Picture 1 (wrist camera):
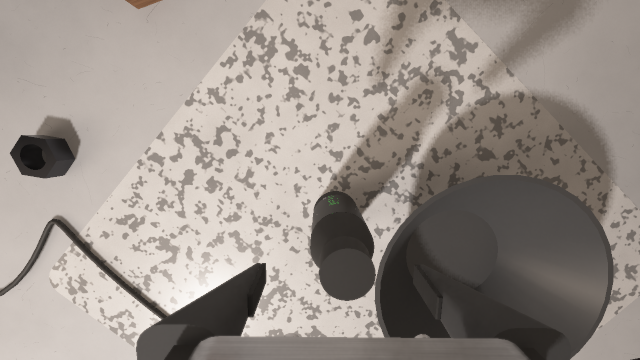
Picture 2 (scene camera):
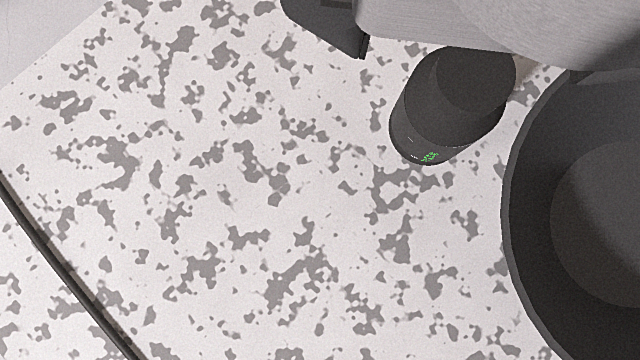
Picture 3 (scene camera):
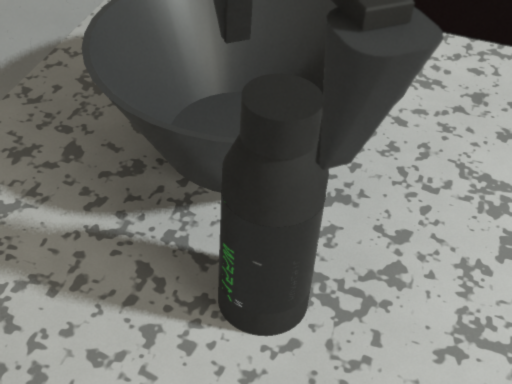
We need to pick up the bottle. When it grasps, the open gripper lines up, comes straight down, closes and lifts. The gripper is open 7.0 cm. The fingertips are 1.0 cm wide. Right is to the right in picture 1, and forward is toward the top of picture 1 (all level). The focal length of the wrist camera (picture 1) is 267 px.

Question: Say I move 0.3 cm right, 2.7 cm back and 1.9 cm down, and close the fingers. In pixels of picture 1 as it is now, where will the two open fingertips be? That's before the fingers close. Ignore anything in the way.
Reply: (279, 299) and (403, 300)

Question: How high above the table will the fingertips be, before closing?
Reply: 9.3 cm

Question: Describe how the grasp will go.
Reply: The fingers miss it, and close on air.
